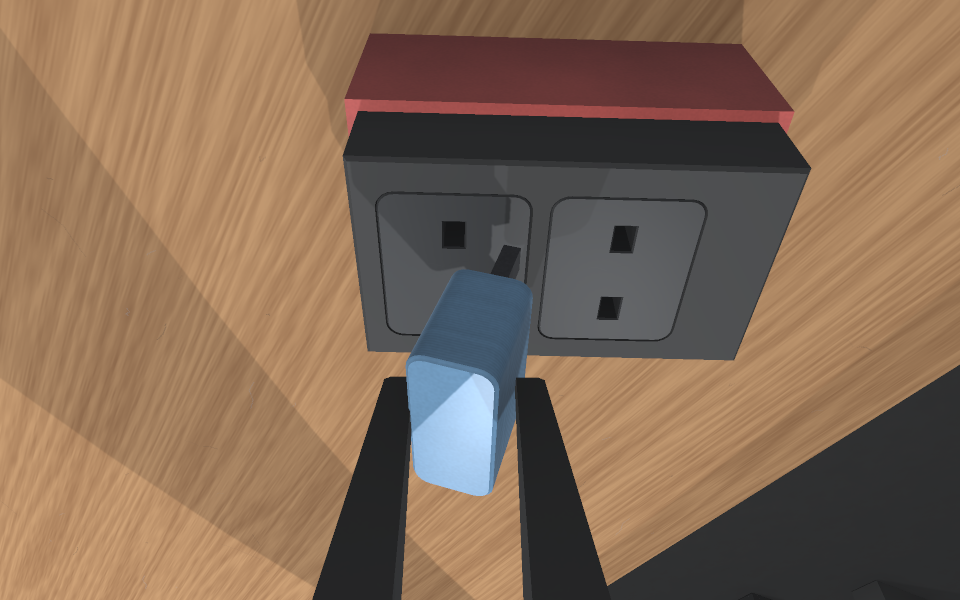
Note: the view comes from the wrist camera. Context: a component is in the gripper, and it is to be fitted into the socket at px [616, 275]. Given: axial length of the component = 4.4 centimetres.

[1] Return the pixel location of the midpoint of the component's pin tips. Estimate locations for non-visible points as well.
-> [509, 292]
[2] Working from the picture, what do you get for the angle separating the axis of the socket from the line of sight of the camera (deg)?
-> 40
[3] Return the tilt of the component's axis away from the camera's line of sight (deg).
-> 42
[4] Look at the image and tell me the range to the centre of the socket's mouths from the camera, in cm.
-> 16.7 cm
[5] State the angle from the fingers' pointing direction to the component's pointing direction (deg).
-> 18
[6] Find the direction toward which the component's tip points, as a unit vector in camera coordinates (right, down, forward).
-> [0.29, -0.63, 0.72]
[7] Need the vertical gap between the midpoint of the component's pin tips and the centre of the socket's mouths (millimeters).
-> 7.2
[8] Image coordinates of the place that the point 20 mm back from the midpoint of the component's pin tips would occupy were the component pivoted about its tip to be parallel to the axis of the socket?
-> [511, 352]
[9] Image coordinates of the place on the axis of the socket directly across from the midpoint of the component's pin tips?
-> [620, 294]
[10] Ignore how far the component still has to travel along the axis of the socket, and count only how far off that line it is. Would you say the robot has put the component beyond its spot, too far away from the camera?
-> No
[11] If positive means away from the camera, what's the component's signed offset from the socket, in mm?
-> -5.2 mm
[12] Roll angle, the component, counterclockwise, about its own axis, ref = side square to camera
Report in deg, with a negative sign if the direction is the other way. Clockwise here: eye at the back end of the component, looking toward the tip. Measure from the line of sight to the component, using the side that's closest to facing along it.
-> 14
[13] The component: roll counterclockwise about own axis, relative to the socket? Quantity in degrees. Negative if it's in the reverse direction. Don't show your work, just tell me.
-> 0
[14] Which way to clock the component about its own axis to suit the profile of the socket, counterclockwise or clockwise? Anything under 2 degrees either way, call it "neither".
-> neither
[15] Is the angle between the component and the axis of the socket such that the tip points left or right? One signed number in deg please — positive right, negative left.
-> 16
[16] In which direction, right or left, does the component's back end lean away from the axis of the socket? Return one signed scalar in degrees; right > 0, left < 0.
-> -16
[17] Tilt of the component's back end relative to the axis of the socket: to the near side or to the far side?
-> near side
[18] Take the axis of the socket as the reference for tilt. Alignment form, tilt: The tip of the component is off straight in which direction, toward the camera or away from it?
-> The tip is off straight by 3° away from the camera.
